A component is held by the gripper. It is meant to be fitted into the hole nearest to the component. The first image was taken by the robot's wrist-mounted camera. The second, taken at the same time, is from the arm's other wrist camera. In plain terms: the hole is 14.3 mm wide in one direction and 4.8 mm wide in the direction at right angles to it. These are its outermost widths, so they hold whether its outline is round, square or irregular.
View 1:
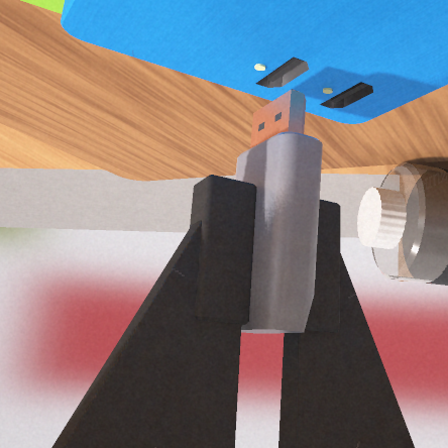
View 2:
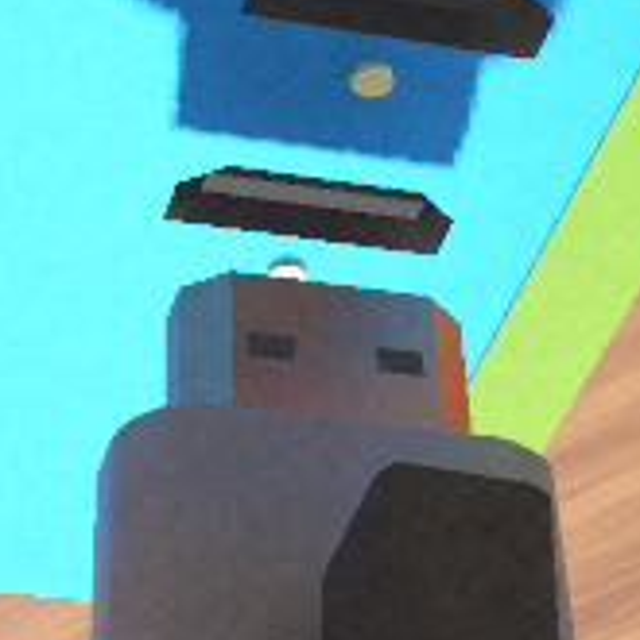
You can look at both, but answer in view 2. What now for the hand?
It's lined up and straight, so guide it straight in.
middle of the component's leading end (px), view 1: (281, 103)
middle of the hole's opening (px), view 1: (284, 74)
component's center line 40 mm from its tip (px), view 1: (264, 322)
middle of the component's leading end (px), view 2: (319, 307)
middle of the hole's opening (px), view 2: (314, 209)
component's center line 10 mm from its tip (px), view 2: (328, 488)
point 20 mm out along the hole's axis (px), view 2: (332, 567)
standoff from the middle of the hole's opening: 6 mm
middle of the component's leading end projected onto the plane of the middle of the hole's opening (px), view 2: (314, 209)
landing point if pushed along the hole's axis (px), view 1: (284, 74)
